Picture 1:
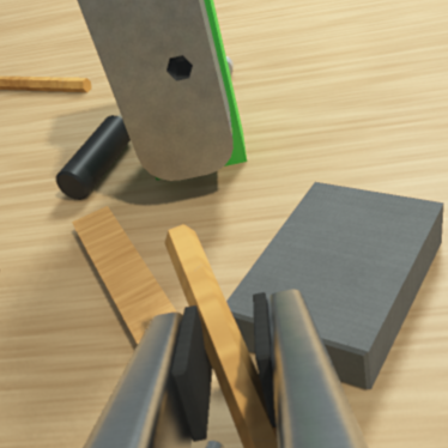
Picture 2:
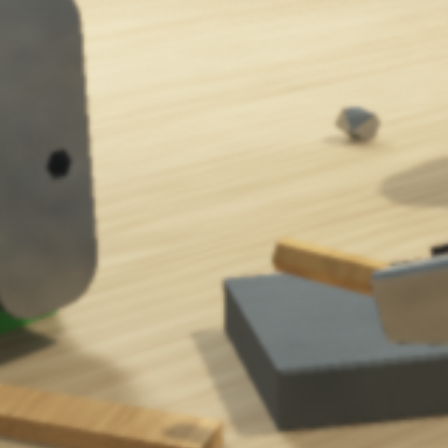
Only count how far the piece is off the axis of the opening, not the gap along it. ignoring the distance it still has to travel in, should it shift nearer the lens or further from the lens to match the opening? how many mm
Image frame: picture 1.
nearer the lens, 7.0 mm
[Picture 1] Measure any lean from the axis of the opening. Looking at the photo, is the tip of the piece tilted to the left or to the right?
To the left.
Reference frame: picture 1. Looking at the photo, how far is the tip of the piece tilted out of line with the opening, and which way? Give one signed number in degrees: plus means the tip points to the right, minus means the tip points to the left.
-15°
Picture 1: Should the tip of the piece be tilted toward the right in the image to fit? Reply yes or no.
yes
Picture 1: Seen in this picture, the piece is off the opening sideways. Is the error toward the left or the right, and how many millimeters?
Toward the right, 0.8 mm
